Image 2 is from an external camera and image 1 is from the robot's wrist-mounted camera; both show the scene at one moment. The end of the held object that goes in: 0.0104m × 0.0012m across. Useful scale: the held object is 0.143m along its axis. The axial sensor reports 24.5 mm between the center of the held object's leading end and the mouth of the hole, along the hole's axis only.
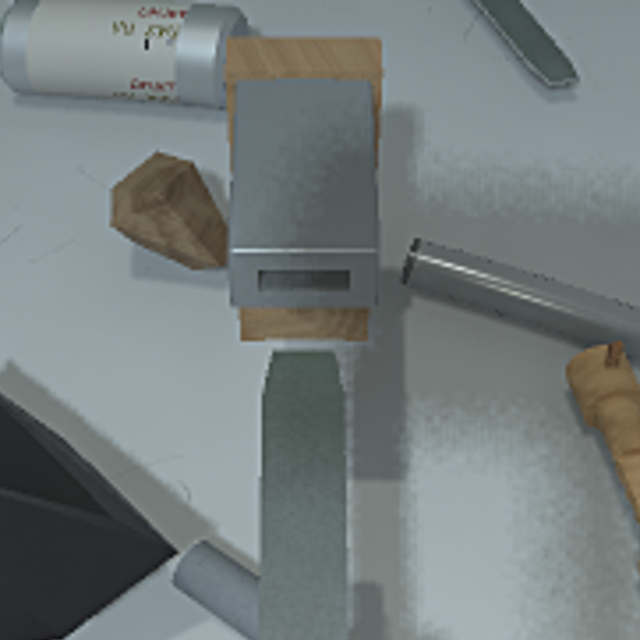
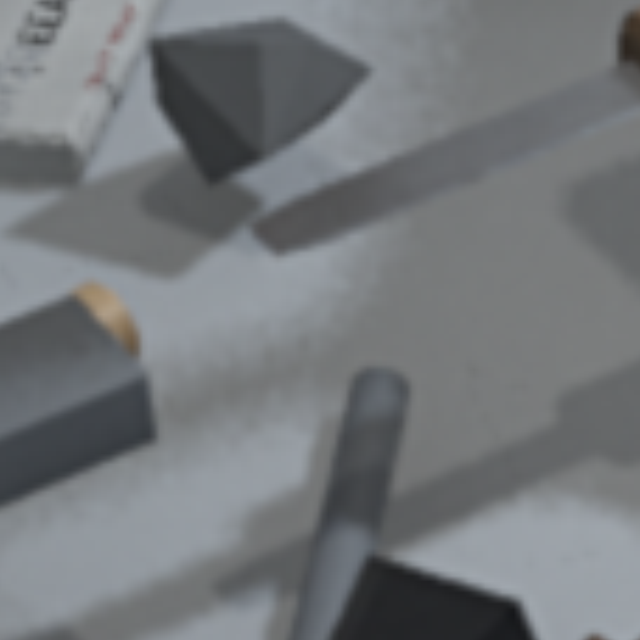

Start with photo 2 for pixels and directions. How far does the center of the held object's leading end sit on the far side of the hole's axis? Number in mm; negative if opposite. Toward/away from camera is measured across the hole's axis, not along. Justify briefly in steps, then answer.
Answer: Photo 2: tip at (261,241), hole at (116,366)
Photo 1: tip at (303,351), hole at (304,280)
Let g be the gap along the axis, d the offset away from photo 2's camera, and s the offset downward in photo 2
s ≈ -8.2 mm
In photo 2 it looks 25.6 mm out along the axis: 0.95 g - 0.31 d = 25.6
In photo 1 it looks -0.1 mm across the axis (right is positive): 0.76 d - 0.65 s = -0.1
Solving: g = 24.6 mm, d = -7.1 mm
=> -7.1
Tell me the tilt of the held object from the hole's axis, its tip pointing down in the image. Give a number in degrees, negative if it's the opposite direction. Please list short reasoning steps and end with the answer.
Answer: Tip at (261,241)
50 mm back along its center line: (559,117)
If it were straight, that would be at (560,117)
The difference has a component of 0.1 px up in the image
At about 7.0 px/mm, that's 0.1 / 7.0 = 0.0 mm
Its rear end leans asin(0.0 / 50) = 0° that way
=> 0
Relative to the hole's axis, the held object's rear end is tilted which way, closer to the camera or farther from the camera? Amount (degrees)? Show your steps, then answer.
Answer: Tip at (261,241)
50 mm back along its center line: (559,117)
If it were straight, that would be at (560,117)
The difference has a component of 0.1 px farther from the camera
At about 3.12 px/mm, that's 0.1 / 3.12 = 0.0 mm
Its rear end leans asin(0.0 / 50) = 0° that way
=> 0 degrees
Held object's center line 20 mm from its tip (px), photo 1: (303,468)
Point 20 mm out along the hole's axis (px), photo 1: (304,378)
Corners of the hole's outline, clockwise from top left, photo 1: (257,270), (350,270), (349,290), (258,290)
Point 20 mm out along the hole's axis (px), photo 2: (240,313)
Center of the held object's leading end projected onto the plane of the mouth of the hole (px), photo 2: (107,305)
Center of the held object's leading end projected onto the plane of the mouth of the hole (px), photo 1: (303,229)
